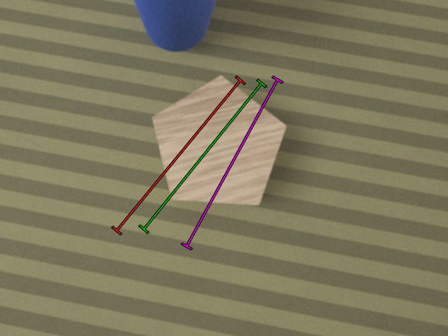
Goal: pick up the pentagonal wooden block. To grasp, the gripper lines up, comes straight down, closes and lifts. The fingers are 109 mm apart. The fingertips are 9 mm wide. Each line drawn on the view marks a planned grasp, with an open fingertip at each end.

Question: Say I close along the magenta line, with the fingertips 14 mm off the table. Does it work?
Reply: Yes
